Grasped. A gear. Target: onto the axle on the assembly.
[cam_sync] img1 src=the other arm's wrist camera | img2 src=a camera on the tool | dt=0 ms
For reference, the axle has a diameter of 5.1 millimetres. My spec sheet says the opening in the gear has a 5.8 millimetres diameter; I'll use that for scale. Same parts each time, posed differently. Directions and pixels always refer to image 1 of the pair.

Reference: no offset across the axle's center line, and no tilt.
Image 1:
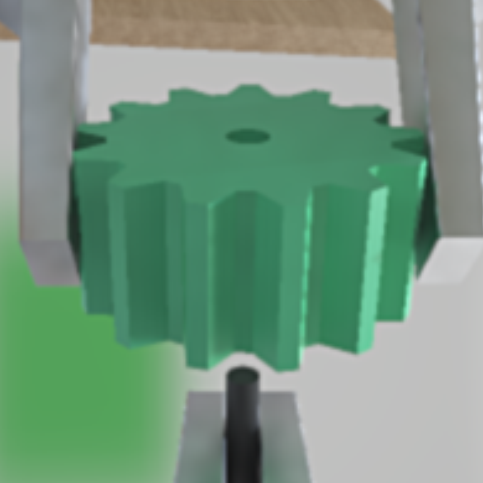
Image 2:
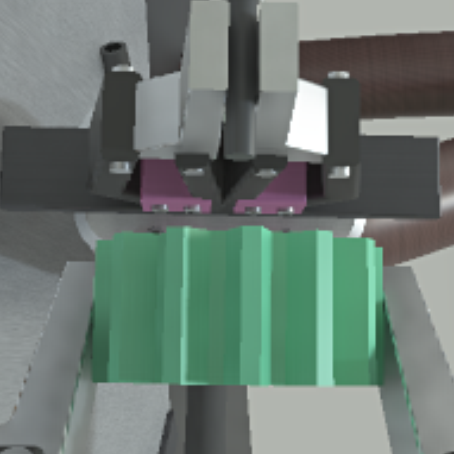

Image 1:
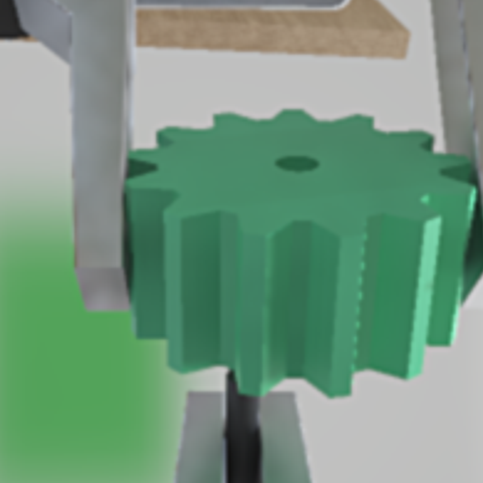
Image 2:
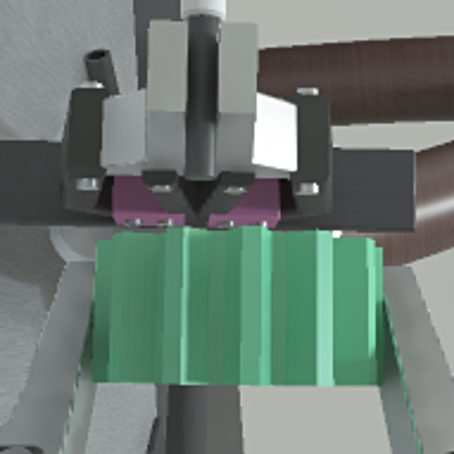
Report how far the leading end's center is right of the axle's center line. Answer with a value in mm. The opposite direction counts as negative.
6.5
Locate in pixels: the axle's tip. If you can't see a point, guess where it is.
(243, 374)
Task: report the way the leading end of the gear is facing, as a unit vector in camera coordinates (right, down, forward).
[0.00, 0.87, 0.49]

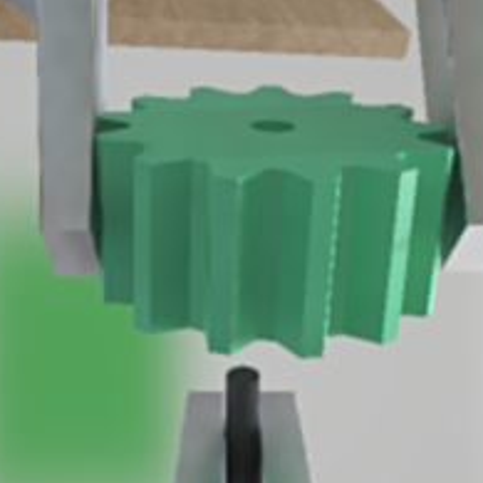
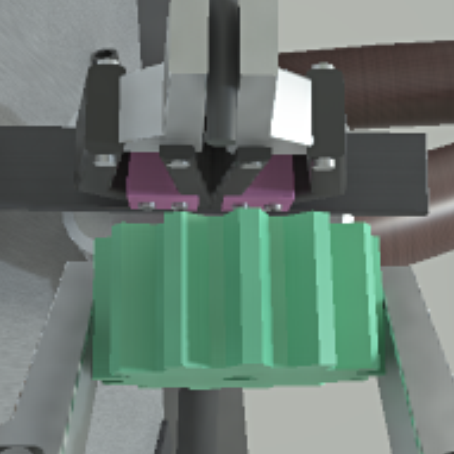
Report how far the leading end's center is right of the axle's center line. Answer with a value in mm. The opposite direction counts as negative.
2.7
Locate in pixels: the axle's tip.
(243, 374)
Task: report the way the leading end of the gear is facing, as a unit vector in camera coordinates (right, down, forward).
[-0.02, 0.90, 0.43]

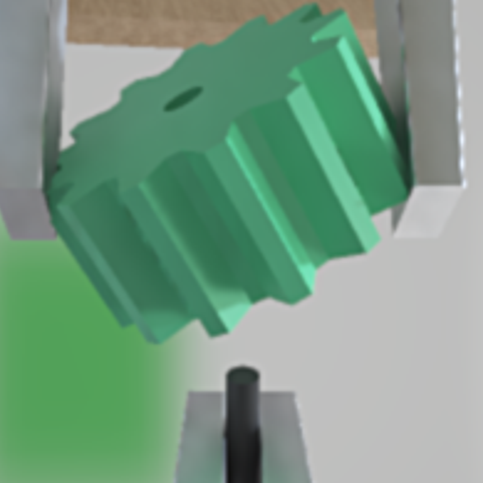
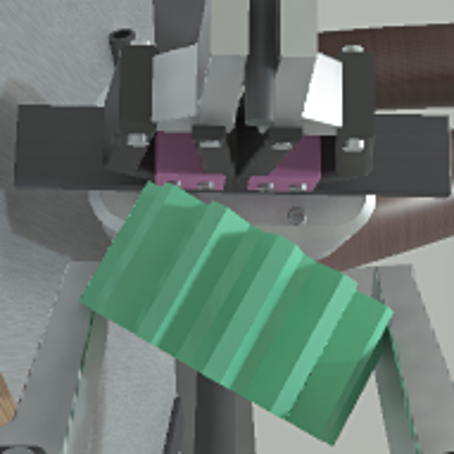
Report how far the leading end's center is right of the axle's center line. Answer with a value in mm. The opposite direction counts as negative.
1.9
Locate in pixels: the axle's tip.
(243, 374)
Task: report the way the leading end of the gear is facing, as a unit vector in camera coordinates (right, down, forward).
[0.48, 0.76, 0.44]

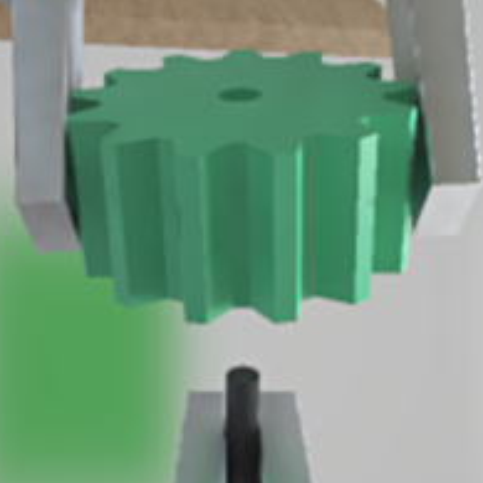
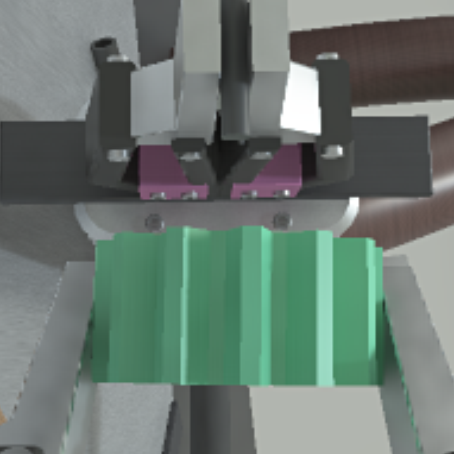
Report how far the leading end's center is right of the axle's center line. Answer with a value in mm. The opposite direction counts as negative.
-0.3
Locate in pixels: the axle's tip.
(243, 374)
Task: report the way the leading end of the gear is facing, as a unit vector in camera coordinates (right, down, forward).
[0.04, 0.87, 0.49]
